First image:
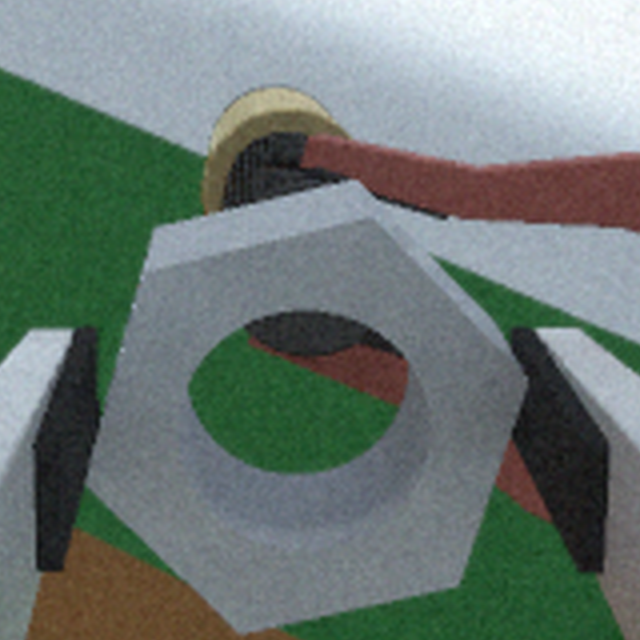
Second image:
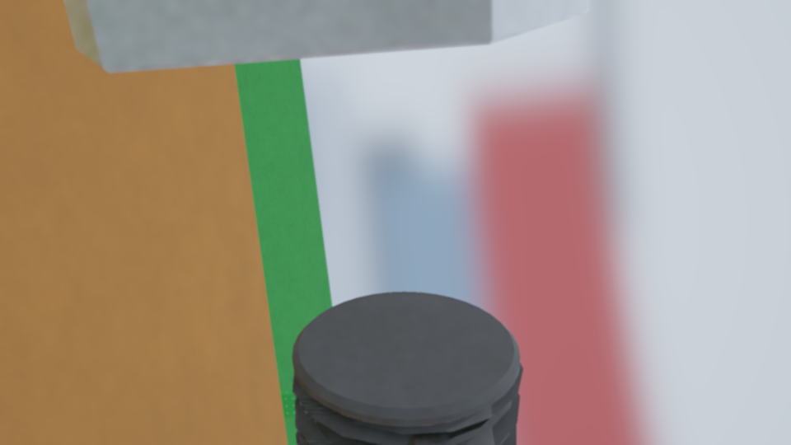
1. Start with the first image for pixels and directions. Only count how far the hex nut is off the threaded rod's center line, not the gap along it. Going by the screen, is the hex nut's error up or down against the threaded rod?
The error is down on the screen.
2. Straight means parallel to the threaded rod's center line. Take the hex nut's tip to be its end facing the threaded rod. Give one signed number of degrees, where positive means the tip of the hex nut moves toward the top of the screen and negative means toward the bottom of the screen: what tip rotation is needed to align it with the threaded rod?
-4
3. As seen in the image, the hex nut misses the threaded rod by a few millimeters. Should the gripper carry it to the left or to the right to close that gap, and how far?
To the right, 3 mm
